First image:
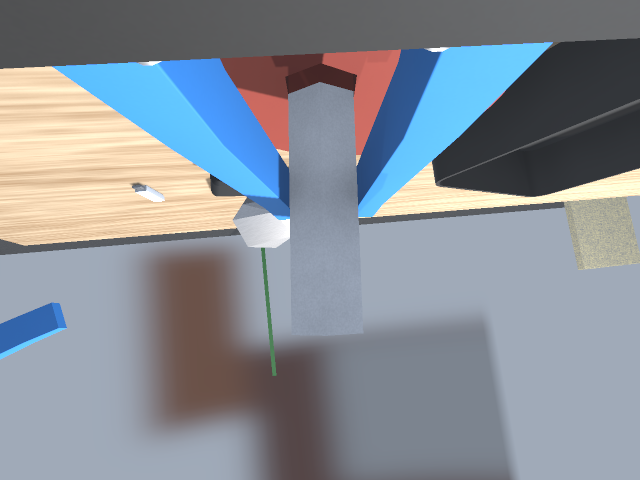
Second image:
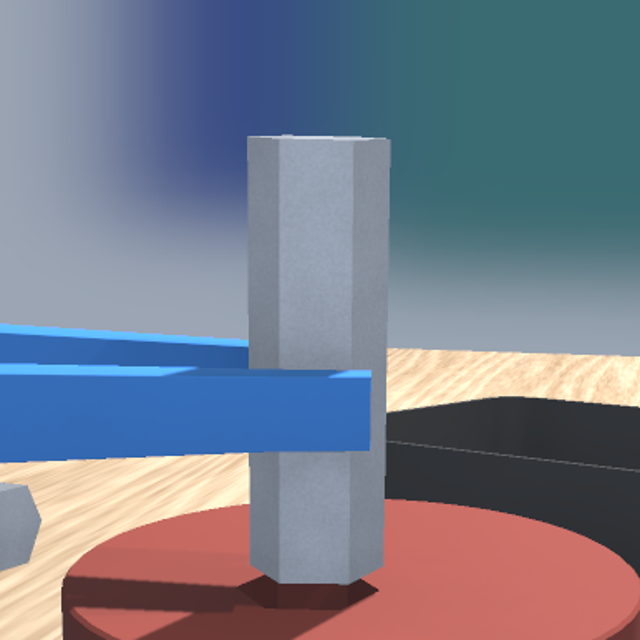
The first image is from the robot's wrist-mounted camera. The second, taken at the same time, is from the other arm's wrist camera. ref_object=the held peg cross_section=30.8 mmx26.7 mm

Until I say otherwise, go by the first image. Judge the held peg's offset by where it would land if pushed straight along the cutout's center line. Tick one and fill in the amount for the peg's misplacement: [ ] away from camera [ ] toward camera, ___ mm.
Away from camera, 2.0 mm

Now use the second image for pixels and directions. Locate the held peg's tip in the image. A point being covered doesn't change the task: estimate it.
(316, 565)

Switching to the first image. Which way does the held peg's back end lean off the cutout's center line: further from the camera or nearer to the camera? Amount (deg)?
0.0 deg

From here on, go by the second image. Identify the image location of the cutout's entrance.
(307, 588)

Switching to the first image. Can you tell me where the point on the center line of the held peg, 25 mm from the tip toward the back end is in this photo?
(323, 158)

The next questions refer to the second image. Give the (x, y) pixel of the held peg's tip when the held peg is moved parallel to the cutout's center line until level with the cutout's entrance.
(316, 589)

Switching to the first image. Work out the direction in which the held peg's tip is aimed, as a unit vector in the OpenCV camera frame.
[-0.03, -0.99, 0.15]

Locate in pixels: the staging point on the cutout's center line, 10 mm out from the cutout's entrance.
(321, 109)

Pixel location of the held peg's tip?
(321, 102)

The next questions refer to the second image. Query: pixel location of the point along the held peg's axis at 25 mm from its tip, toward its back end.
(317, 459)

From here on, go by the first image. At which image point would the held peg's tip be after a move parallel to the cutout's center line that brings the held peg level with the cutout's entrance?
(321, 89)

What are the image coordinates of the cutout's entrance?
(321, 87)

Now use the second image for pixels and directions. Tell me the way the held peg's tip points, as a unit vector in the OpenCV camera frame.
[-0.02, 0.97, 0.23]

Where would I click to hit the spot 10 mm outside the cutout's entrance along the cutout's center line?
(307, 547)

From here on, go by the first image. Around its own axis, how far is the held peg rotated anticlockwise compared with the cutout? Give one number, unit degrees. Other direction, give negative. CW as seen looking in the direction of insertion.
2.1

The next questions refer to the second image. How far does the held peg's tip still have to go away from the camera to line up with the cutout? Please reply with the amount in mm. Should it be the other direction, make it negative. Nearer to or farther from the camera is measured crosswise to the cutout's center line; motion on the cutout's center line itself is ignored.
0.2
